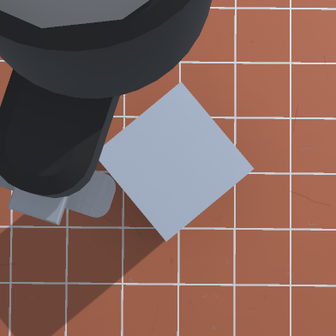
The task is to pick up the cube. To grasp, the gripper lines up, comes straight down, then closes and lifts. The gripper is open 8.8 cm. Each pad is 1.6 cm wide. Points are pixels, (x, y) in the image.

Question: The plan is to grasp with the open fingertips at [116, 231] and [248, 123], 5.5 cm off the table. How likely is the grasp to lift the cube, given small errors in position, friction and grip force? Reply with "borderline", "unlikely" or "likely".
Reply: likely
